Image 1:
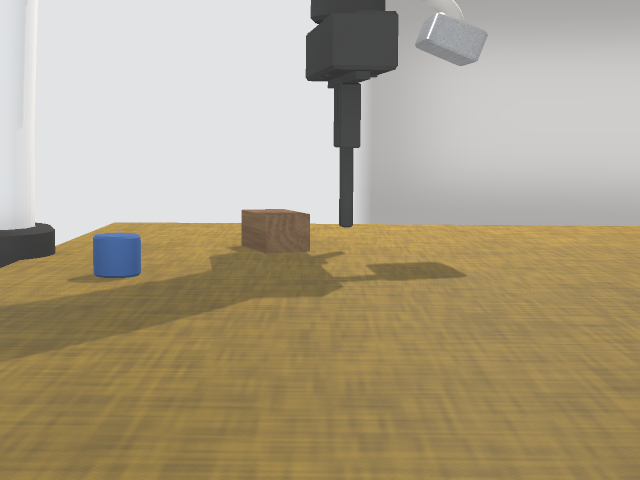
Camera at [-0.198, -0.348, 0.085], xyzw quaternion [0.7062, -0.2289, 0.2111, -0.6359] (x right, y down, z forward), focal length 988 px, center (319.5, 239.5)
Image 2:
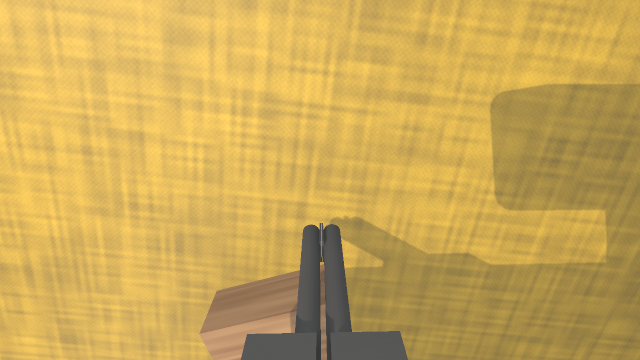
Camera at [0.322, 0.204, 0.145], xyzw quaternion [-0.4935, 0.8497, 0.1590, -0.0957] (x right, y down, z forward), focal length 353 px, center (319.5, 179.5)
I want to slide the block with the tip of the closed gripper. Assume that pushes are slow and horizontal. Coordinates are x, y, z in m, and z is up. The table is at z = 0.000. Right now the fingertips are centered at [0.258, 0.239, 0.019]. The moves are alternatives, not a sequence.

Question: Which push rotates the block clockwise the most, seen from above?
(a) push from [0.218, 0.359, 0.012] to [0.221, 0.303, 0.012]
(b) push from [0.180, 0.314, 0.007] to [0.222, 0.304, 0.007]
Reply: (b)

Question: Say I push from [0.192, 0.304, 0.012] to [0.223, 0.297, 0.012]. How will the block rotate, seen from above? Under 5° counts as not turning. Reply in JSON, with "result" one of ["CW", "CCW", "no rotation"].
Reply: {"result": "CW"}

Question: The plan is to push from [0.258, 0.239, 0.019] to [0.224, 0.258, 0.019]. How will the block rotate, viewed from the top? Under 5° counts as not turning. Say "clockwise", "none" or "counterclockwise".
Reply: clockwise

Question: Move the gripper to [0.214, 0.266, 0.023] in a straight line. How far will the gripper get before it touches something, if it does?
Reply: About 0.024 m

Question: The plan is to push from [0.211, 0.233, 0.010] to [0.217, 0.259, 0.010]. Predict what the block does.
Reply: It slides along with almost no turn.

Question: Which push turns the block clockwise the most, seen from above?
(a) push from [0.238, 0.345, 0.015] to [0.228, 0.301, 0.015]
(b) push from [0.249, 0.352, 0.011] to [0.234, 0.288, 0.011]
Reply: (b)

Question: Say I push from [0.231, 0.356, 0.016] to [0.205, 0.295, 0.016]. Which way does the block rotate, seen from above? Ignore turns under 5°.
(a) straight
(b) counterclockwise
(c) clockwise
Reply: b

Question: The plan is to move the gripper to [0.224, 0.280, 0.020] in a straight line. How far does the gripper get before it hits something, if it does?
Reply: About 0.028 m

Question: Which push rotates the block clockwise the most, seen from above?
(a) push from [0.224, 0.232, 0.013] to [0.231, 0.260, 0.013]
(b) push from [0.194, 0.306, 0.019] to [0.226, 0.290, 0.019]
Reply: (b)
